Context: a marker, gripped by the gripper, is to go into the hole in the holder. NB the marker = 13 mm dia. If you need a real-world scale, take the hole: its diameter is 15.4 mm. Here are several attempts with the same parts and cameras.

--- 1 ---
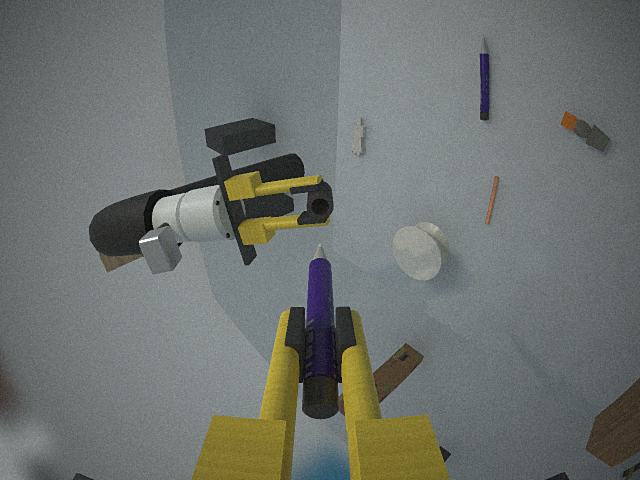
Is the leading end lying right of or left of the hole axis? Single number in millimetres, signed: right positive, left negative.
0

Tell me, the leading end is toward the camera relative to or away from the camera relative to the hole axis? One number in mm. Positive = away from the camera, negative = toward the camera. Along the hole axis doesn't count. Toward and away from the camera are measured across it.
0

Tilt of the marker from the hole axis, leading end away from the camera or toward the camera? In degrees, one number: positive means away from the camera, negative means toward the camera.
0.0
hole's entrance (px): (320, 206)
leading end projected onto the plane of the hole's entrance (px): (320, 206)
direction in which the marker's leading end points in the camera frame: [0.00, -0.46, 0.89]
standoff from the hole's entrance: 67 mm

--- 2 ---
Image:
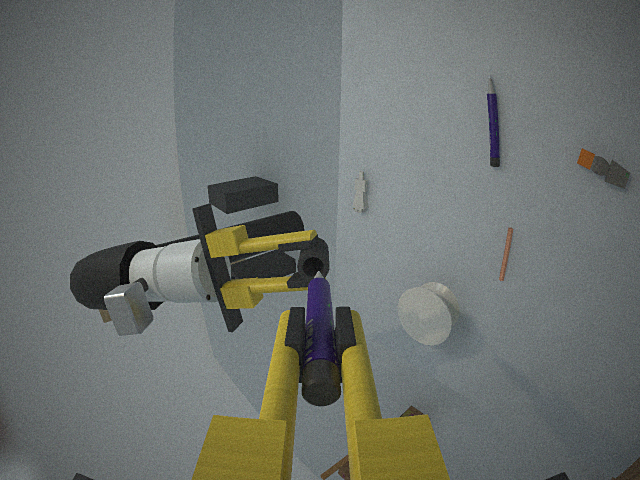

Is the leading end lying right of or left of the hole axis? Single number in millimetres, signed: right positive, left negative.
4

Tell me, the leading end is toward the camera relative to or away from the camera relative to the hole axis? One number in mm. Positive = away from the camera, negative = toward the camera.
-2

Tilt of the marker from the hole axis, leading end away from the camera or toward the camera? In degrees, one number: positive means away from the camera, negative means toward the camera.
3.1
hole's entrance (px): (313, 267)
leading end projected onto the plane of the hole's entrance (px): (319, 265)
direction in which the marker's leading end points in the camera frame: [-0.01, -0.23, 0.97]
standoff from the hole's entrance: 12 mm

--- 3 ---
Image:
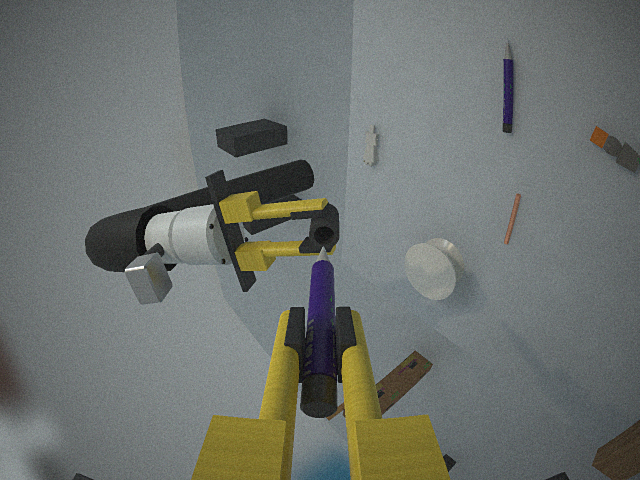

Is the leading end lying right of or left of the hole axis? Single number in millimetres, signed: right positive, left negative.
0

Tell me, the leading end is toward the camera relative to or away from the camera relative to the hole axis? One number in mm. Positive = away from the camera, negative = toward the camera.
-6

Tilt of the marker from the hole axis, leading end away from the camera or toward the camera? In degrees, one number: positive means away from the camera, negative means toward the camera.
1.7
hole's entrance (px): (324, 235)
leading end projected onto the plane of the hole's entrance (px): (324, 228)
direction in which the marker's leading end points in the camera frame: [0.02, -0.44, 0.90]
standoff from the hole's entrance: 29 mm

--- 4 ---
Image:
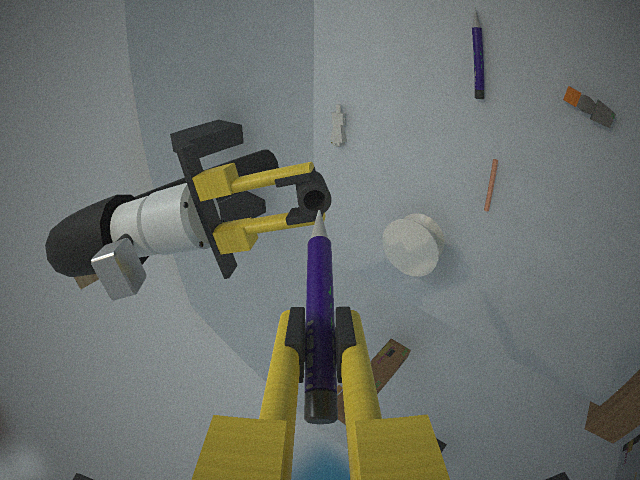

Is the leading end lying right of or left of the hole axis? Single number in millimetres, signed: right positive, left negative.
1

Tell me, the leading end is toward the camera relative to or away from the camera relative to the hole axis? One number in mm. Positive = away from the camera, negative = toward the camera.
-1

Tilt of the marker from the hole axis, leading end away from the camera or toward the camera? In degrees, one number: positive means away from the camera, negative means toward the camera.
-16.0
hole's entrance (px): (314, 200)
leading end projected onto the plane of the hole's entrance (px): (315, 198)
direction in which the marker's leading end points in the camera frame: [-0.01, -0.71, 0.70]
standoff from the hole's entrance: 22 mm

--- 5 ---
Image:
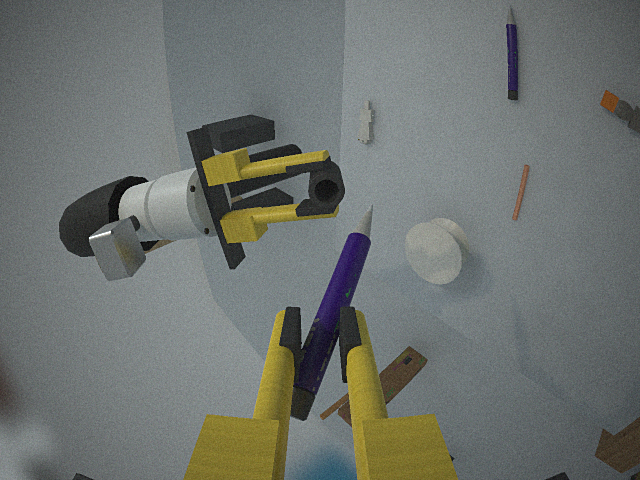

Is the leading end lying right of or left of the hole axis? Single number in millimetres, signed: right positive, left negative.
25

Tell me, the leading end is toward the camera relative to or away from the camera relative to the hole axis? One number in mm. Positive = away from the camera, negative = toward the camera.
9

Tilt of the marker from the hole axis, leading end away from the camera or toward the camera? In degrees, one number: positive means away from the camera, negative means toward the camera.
-18.9
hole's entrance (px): (326, 191)
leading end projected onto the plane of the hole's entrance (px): (368, 195)
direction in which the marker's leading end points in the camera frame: [0.35, -0.74, 0.57]
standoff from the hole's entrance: 17 mm

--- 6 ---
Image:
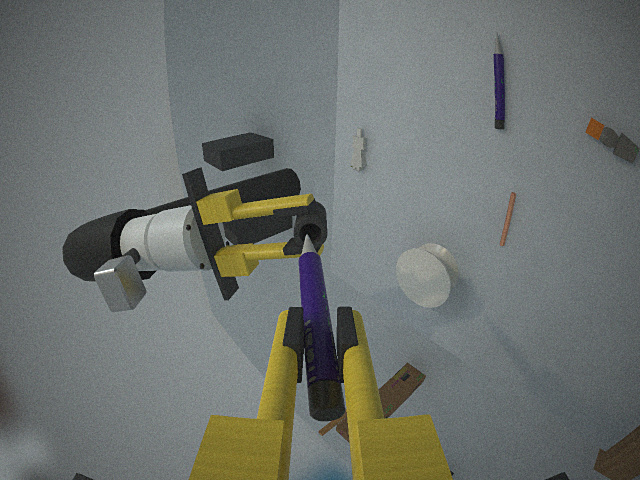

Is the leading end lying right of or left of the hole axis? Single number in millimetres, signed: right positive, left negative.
-2

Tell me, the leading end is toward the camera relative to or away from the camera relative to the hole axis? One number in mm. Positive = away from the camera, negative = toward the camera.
-3

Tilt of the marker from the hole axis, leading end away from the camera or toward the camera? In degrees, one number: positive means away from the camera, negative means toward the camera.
-7.2
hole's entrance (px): (310, 233)
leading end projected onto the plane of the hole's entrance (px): (307, 229)
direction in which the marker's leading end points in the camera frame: [-0.09, -0.53, 0.84]
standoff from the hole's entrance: 10 mm
